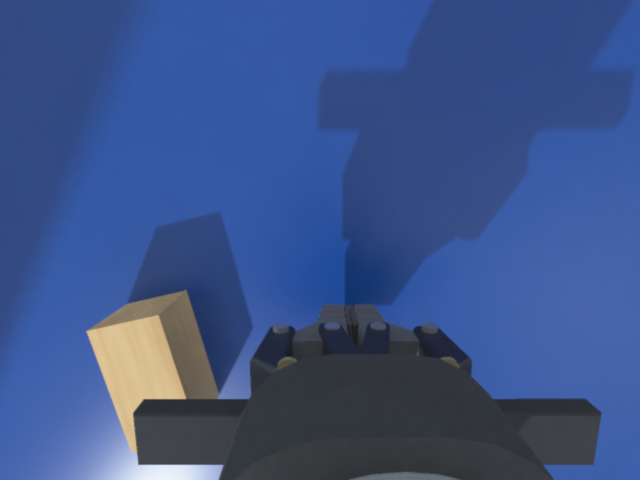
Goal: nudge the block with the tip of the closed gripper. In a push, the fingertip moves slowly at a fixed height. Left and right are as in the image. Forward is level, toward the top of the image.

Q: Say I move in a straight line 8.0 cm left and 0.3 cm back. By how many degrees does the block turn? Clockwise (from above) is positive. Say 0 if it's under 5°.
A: -42

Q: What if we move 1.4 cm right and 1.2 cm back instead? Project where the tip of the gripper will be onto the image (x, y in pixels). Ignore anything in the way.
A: (385, 362)

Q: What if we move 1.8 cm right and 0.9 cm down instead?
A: (392, 323)
